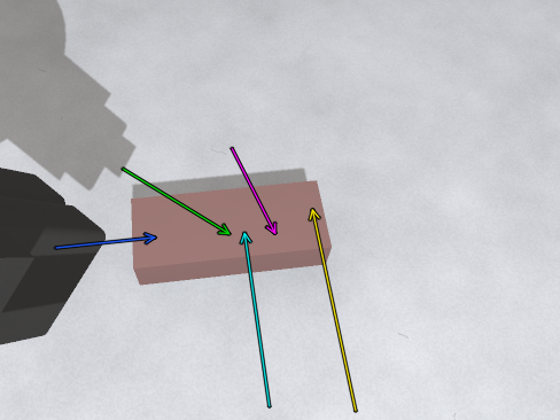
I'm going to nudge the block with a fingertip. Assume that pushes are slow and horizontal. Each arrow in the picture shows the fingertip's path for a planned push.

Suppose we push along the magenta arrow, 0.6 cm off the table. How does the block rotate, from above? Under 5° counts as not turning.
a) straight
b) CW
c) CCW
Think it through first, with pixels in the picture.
The push goes from [231, 148] to [275, 233].
In the picture, it goes mostly down.
The center of mass is at [229, 232].
The push's line passes right of the center of mass.
Pushing down, right of the center of mass, turns it clockwise.
Answer: b
